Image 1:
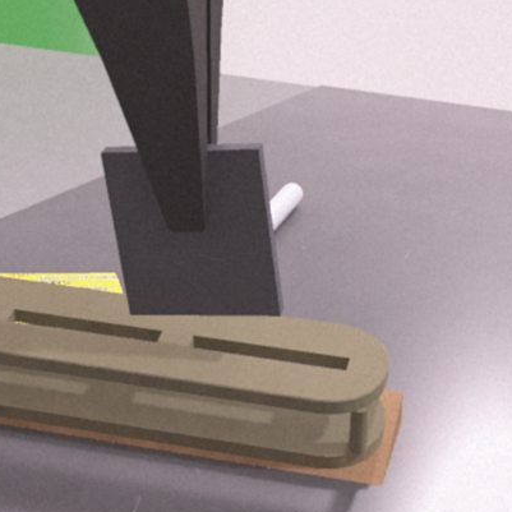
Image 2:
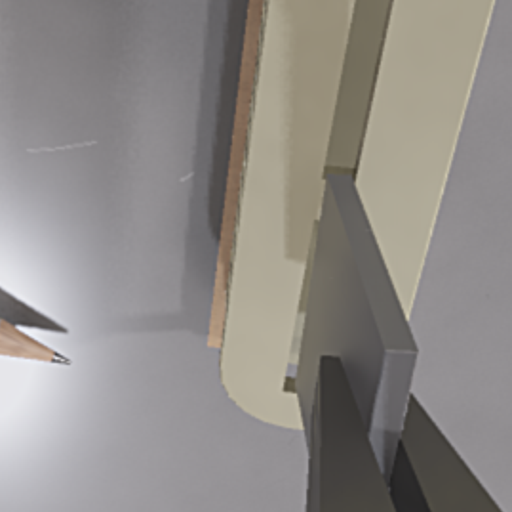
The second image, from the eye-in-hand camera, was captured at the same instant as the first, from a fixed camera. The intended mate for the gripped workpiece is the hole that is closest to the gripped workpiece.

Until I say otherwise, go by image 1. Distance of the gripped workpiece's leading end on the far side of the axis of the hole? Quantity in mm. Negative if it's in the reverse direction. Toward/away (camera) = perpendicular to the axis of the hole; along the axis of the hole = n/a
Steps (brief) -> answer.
Image 1: leading end at (206, 312), hole at (268, 352)
Image 2: leading end at (321, 284), hole at (312, 313)
Let g be the gap along the axis, d the offset away from image 1's camera, and s the offset to the right in image 1
s ≈ -16.9 mm
In image 1 it looks 11.0 mm out along the axis: 0.78 g + 0.62 d + 0.02 s = 11.0
In image 2 it looks 1.6 mm across the axis (right is positive): 0.99 d + 0.11 s = 1.6
Solving: g = 11.8 mm, d = 3.5 mm
=> 3.5
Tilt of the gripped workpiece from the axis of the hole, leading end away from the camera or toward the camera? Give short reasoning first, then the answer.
Leading end at (206, 312)
20 mm back along its center line: (196, 247)
If it were straight, that would be at (204, 251)
The difference has a component of 6.0 px away from the camera
At about 2.11 px/mm, that's 6.0 / 2.11 = 2.8 mm
Its rear end leans asin(2.8 / 20) = 8° that way, so its leading end points toward the camera
=> Toward
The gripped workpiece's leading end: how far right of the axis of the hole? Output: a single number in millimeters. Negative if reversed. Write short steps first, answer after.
Leading end at (206, 312), hole at (268, 352)
Gap along the axis ≈ 11.7 mm
Pushed straight in, it lands at (207, 346)
Its miss has a component of 61.1 px left
Scale that way ≈ 3.61 px/mm
Offset = 61.1 / 3.61 = 16.9 mm
=> -16.9
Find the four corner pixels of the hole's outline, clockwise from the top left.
(193, 335), (350, 358), (346, 371), (187, 347)
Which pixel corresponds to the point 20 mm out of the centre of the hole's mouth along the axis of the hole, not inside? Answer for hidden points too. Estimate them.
(268, 294)
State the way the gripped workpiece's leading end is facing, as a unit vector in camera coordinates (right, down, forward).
[0.12, 0.91, 0.40]
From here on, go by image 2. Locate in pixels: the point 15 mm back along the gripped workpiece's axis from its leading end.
(334, 334)
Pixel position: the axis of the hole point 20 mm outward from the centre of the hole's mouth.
(312, 389)
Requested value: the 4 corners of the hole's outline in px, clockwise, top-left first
(314, 219), (347, 223), (310, 395), (282, 391)
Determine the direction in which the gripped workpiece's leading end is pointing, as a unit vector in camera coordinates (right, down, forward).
[0.06, -0.45, 0.89]
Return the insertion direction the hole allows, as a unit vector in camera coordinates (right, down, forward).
[0.17, -0.57, 0.81]
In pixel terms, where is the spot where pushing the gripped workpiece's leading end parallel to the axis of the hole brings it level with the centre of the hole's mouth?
(320, 242)
